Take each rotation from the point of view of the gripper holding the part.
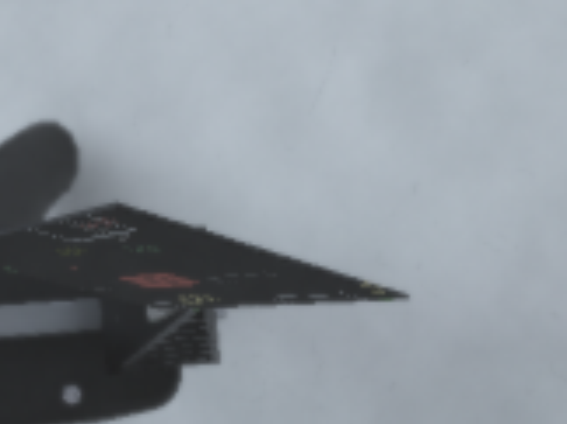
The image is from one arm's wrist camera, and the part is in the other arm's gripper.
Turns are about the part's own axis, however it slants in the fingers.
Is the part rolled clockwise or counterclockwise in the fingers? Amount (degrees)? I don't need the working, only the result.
17.0° counterclockwise
